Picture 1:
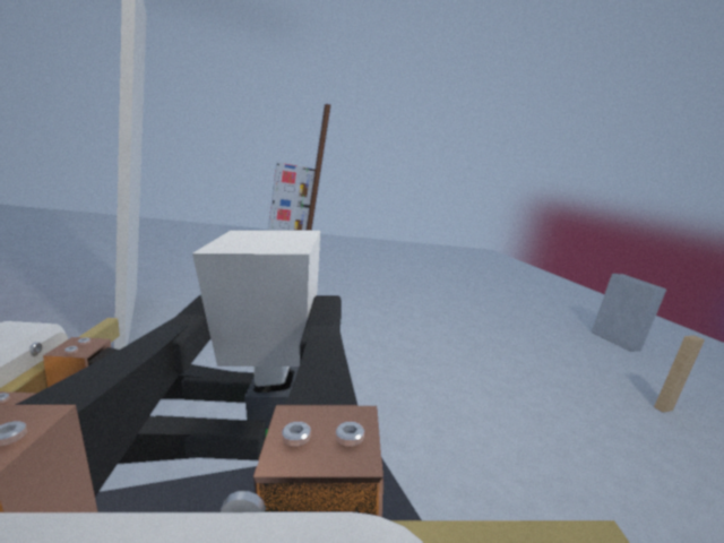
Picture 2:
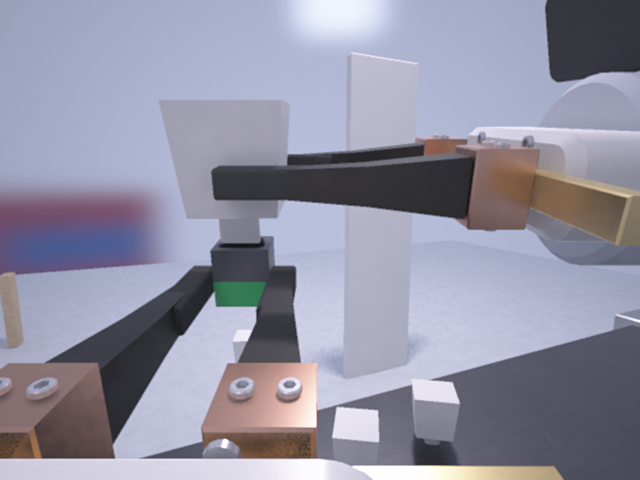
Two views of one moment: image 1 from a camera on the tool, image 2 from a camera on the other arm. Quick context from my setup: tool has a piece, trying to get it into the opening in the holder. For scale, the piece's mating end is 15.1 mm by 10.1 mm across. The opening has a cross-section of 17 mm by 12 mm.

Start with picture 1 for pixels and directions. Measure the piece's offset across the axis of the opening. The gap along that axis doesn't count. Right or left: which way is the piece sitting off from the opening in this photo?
left
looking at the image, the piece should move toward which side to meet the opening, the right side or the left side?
the right side
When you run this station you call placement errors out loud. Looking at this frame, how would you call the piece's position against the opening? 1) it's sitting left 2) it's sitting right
1
